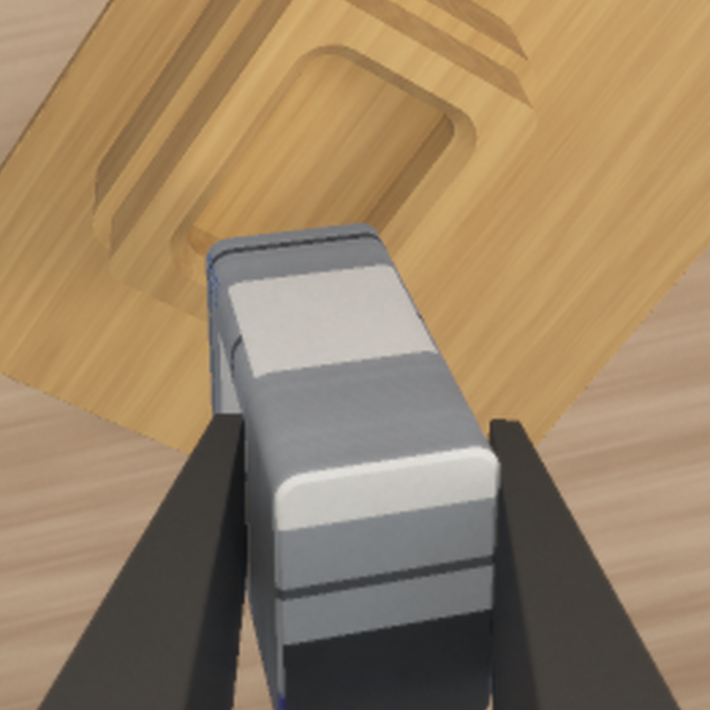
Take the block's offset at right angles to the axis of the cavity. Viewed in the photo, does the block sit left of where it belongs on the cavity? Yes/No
Yes
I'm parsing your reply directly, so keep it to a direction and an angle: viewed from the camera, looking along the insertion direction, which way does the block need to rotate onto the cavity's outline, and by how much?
clockwise 34°
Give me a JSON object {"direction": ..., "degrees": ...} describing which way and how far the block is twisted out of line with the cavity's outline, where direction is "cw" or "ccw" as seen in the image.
{"direction": "ccw", "degrees": 34}
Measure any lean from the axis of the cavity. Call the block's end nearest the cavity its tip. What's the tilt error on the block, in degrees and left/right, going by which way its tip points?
7° left
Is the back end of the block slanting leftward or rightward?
It slants rightward.
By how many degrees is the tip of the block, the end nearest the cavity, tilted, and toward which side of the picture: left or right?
7° to the left
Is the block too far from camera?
Yes
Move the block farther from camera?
No
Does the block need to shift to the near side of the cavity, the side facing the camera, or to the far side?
near
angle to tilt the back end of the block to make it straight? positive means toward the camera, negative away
-4°
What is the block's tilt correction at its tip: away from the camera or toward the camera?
The tip needs 4° toward the camera.
